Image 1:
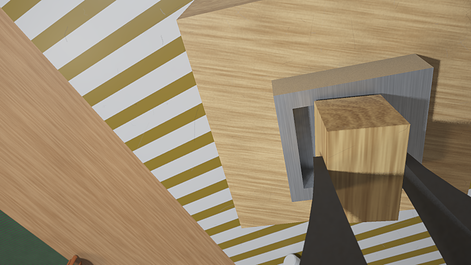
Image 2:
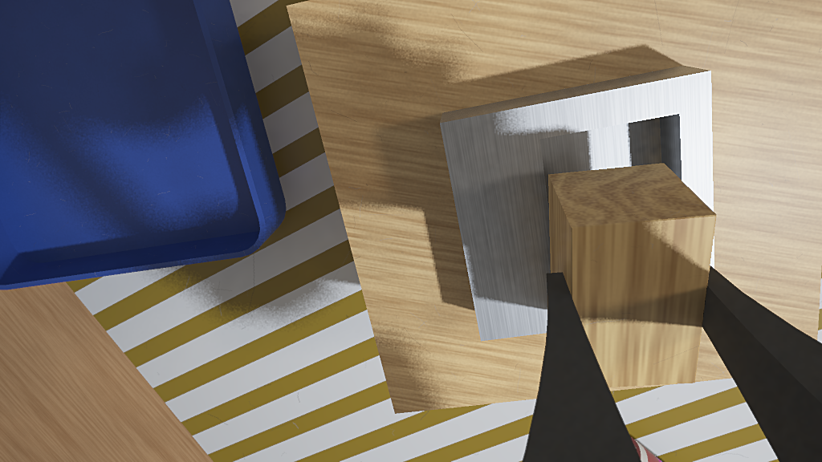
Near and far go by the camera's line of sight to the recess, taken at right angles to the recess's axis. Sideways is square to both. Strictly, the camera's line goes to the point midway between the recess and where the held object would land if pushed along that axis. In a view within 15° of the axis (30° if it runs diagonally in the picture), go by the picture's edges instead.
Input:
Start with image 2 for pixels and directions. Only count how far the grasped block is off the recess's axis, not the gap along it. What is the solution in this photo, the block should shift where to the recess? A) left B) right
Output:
B
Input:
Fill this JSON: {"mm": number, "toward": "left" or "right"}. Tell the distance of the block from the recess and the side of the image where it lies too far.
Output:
{"mm": 3.2, "toward": "left"}
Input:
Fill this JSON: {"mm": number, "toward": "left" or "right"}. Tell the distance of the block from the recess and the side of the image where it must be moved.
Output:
{"mm": 3.2, "toward": "right"}
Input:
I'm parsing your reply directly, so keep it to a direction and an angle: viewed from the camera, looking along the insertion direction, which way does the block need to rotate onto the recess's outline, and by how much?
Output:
counterclockwise 5°
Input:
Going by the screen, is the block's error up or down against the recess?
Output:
The error is down on the screen.
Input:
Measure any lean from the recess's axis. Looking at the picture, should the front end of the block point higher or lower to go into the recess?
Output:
lower
